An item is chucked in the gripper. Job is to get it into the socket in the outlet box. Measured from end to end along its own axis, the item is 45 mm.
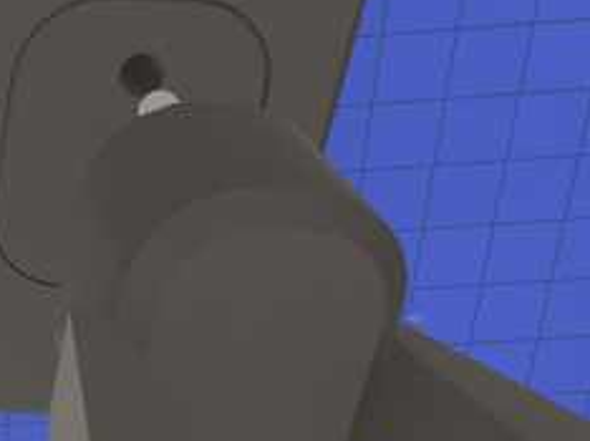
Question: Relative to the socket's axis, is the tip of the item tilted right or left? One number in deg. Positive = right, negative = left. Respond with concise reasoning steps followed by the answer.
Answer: Tip at [141, 185]
30 mm back along its center line: [206, 303]
If it were straight, that would be at [219, 304]
The difference has a component of 12.6 px left
At about 10.54 px/mm, that's 12.6 / 10.54 = 1.2 mm
Its rear end leans asin(1.2 / 30) = 2° that way, so its tip points right
=> 2

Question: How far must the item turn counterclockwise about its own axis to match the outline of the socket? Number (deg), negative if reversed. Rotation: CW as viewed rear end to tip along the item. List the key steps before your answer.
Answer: Across its tip, its midline runs from [122, 184] to [159, 187]
Matched to the socket, that would run from [122, 184] to [159, 187]
So it's rolled about 0°
=> 0

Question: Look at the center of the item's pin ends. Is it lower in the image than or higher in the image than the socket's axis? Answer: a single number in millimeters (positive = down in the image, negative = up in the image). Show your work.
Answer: Tip at [141, 185], socket at [126, 150]
Gap along the axis ≈ 9.2 mm
Pushed straight in, it lands at [122, 157]
Its miss has a component of 6.8 px down in the image
Scale that way ≈ 7.83 px/mm
Offset = 6.8 / 7.83 = 0.9 mm
=> 0.9
